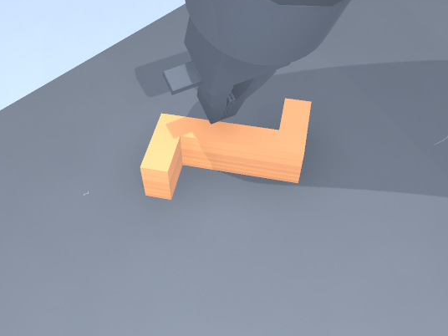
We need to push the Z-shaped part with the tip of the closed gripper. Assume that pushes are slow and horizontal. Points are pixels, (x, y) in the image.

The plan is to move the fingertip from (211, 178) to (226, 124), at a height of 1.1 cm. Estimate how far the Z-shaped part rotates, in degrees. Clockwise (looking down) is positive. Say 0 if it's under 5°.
37
